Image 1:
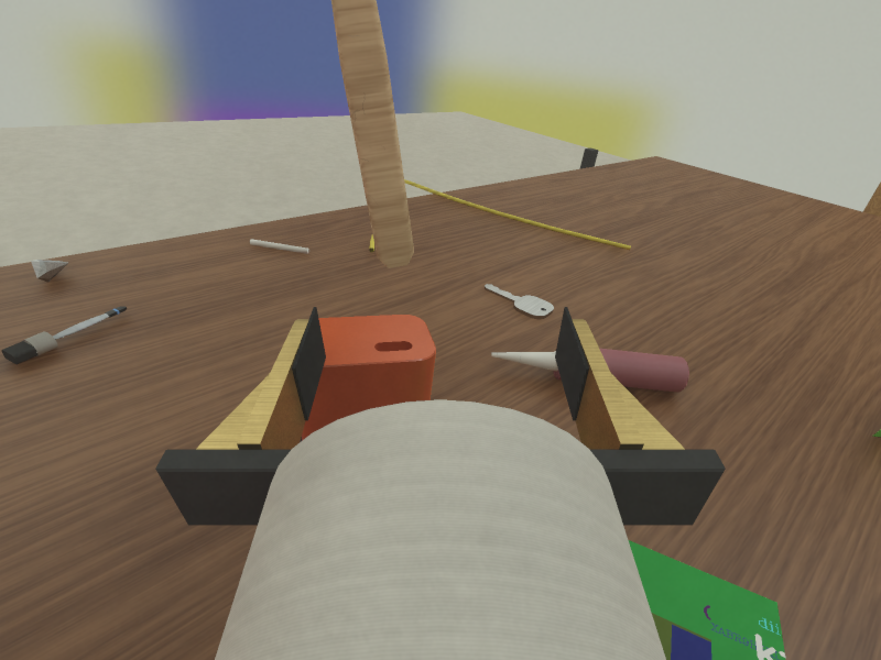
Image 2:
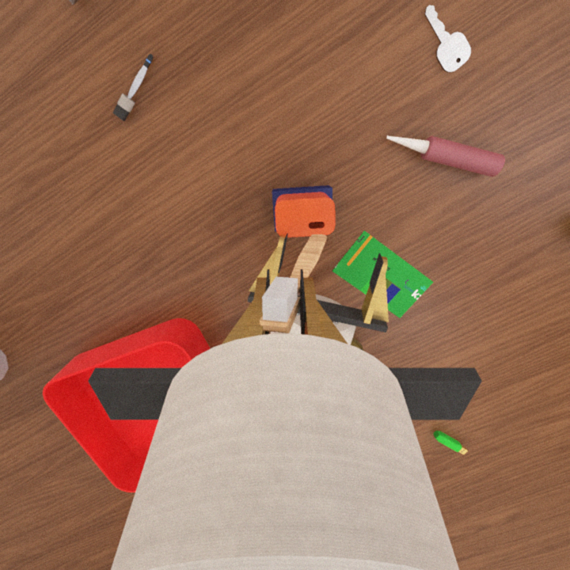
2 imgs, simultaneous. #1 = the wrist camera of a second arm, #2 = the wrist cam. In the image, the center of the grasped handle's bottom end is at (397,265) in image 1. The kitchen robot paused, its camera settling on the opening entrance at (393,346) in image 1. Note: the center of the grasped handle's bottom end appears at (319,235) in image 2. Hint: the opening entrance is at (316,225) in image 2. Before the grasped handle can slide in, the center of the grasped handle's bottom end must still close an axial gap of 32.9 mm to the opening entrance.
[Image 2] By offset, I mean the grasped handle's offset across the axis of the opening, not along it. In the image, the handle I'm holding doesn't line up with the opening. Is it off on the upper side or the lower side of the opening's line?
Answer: lower
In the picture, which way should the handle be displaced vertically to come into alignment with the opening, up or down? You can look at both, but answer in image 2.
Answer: Up
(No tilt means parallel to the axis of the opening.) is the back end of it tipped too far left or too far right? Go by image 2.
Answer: left
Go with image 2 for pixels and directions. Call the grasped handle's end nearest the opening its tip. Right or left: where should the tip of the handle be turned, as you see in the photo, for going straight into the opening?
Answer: left
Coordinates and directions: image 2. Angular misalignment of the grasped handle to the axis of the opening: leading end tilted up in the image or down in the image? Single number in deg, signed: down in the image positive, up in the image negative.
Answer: -1
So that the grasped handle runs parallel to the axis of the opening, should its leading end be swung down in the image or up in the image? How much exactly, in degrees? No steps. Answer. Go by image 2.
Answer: Down, 1°
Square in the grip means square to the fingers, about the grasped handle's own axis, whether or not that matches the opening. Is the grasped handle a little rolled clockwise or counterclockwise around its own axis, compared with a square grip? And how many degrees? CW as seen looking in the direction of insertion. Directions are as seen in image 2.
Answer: 0°
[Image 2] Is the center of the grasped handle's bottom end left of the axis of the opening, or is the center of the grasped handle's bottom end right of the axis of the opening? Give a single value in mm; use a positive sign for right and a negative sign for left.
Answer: -1
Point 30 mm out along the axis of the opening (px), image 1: (398,271)
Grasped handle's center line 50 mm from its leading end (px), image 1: (369,95)
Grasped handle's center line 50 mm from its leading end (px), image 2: (310,255)
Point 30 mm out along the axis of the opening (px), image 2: (319,233)
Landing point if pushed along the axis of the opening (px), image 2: (315,226)
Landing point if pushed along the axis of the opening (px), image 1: (392,348)
